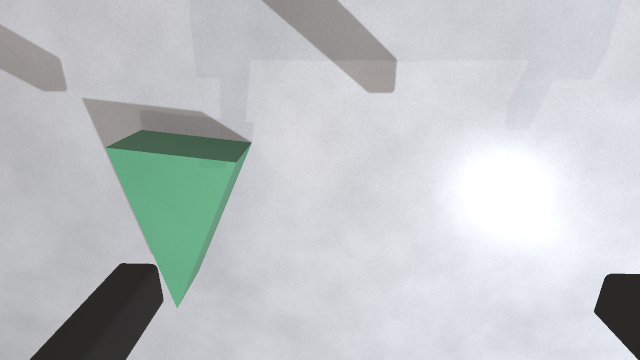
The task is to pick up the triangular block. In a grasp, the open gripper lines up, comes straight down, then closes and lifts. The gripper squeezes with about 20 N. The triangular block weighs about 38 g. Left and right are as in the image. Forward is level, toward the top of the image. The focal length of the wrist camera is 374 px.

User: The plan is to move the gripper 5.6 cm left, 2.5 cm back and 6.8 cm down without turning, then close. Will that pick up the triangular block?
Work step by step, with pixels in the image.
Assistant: Open fingertips: (113, 231) and (345, 236)
Their height above the table: 1.0 cm
Way in: clear.
The fingers overlap it by 1.6 cm from their tips.
Width at the pads: 1.9 cm
Once gripped, the pads press on it about 20° from head-on.
Weight: about 38 g
Center of mass: (186, 197), 1.8 cm horizontally from the middle of where it's gripped
The pads can hold that.
Answer: Yes.

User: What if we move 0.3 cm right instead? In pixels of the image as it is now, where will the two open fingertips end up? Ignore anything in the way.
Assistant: (172, 283) and (609, 293)

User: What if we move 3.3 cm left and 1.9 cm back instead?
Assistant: (48, 339) and (443, 350)

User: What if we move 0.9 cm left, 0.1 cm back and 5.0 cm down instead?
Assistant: (195, 199) and (478, 203)
